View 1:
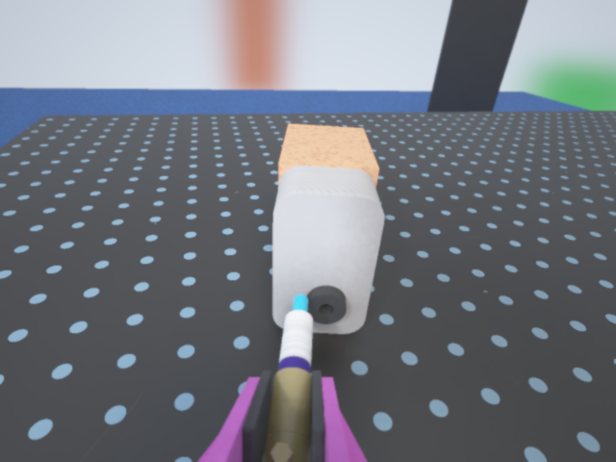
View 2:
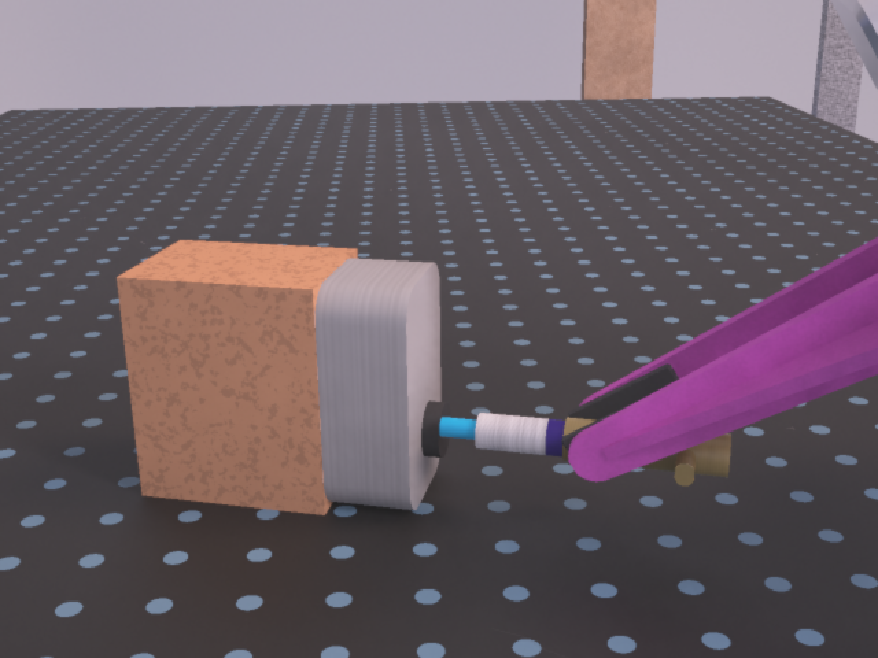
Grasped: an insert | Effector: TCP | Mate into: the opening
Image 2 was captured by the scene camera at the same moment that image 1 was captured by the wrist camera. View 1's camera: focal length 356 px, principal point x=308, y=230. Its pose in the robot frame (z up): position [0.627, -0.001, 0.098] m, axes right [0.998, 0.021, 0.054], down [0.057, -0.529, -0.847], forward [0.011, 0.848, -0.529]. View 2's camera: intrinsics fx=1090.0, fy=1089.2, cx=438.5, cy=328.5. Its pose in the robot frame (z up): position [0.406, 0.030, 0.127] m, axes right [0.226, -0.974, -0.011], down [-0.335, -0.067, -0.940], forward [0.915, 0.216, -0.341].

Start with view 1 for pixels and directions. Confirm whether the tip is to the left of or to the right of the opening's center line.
left
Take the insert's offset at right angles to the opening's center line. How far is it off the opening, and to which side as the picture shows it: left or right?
8.1 mm to the left
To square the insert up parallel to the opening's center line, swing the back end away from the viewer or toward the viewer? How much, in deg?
0.0 degrees
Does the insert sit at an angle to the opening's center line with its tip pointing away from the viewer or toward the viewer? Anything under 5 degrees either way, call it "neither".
neither
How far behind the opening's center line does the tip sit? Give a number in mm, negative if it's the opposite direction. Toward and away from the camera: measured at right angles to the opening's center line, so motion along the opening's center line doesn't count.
-5.3
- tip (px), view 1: x=300, y=299
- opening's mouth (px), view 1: x=326, y=309
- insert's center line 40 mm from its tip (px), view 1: x=289, y=426
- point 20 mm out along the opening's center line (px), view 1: x=327, y=361
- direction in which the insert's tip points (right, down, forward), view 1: [0.05, -0.53, 0.85]
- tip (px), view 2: x=441, y=426
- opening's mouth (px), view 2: x=444, y=430
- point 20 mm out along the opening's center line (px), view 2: x=528, y=437
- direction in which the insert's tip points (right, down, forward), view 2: [-0.97, -0.08, 0.24]
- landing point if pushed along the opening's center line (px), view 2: x=436, y=426
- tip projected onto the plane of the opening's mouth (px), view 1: x=301, y=297
